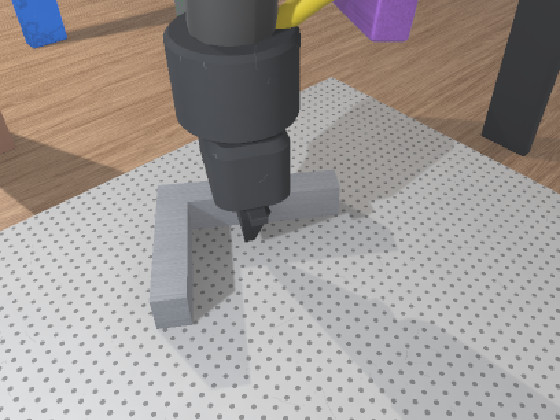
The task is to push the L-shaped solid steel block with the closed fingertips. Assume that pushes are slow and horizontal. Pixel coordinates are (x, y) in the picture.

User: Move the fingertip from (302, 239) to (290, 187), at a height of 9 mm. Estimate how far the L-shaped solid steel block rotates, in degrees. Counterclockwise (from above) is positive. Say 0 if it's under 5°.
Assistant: 26
